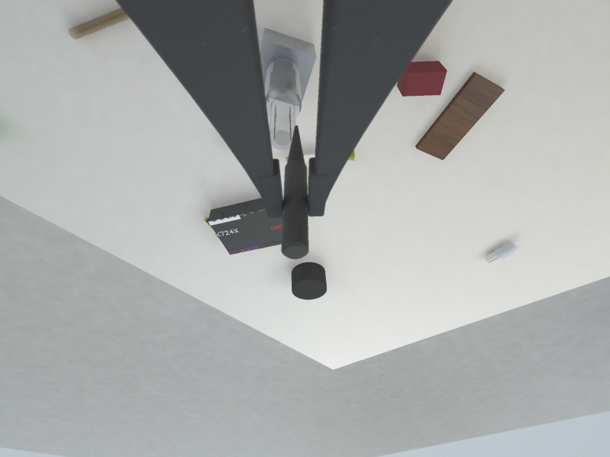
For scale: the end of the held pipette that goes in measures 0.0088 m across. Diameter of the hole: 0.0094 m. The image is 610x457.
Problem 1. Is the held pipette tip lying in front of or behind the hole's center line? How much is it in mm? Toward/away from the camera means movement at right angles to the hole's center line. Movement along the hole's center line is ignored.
In front, 7.2 mm
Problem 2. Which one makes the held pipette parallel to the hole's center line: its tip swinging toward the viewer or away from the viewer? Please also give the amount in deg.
Away, 3.9°
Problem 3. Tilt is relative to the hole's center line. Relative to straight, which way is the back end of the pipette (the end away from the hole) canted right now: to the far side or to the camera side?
Far side
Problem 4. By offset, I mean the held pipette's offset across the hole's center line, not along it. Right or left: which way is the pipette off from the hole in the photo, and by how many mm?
Right, 7.3 mm
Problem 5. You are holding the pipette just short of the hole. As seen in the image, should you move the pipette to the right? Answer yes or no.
No
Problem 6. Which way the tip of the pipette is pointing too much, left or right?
It points too much to the right.
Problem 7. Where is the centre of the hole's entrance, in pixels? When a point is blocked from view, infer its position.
(282, 138)
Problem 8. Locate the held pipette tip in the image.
(296, 126)
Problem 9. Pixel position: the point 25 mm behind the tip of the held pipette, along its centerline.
(296, 156)
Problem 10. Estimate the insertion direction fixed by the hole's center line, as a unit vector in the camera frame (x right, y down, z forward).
[-0.04, -0.71, 0.70]
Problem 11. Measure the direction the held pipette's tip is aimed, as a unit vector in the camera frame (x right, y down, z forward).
[-0.01, -0.76, 0.65]
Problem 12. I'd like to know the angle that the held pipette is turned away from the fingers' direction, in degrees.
72.9°
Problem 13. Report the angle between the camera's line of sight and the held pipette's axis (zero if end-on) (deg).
32.7°
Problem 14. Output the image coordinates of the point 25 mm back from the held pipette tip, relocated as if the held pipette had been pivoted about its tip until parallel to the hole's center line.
(297, 153)
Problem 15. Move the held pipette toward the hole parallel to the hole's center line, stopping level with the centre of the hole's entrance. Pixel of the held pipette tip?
(296, 125)
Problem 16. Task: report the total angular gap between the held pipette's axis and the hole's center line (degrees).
4.3°
